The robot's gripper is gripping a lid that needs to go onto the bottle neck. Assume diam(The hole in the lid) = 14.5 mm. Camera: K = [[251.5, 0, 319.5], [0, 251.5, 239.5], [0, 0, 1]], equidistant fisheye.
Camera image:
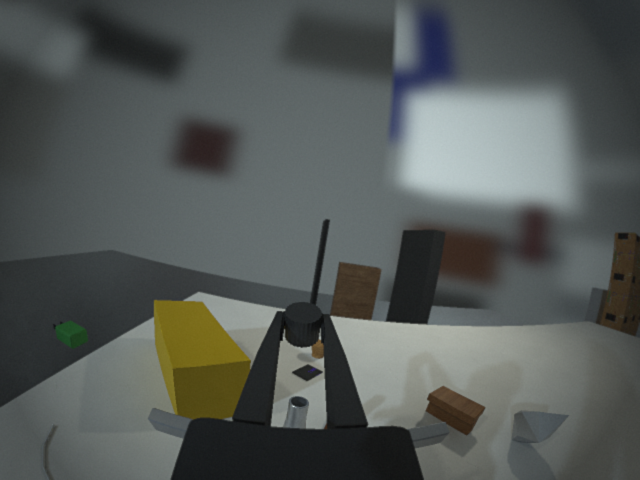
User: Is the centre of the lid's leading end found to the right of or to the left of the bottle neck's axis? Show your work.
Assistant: Lower end at (301, 335), bottle neck at (299, 401)
Gap along the axis ≈ 48.2 mm
Pushed straight on, it lands at (291, 400)
Its miss has a component of 7.5 px to the left
Scale that way ≈ 1.57 px/mm
Offset = 7.5 / 1.57 = 4.8 mm
Answer: left
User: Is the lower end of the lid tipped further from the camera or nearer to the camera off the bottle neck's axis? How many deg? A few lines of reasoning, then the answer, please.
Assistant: Lower end at (301, 335)
10 mm back along its center line: (302, 322)
If it were straight, that would be at (304, 320)
The difference has a component of 1.9 px nearer to the camera
At about 0.61 px/mm, that's 1.9 / 0.61 = 3.1 mm
Its top leans asin(3.1 / 10) = 18° that way, so its lower end points further from the camera
Answer: 18 deg further
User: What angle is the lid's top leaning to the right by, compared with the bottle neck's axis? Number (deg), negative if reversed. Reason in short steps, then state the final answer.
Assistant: Lower end at (301, 335)
10 mm back along its center line: (302, 322)
If it were straight, that would be at (304, 320)
The difference has a component of 1.1 px to the left
At about 1.8 px/mm, that's 1.1 / 1.8 = 0.6 mm
Its top leans asin(0.6 / 10) = 3° that way, so its lower end points to the right
Answer: -3
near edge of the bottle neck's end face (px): (298, 407)
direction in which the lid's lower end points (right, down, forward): [-0.09, 0.94, 0.34]
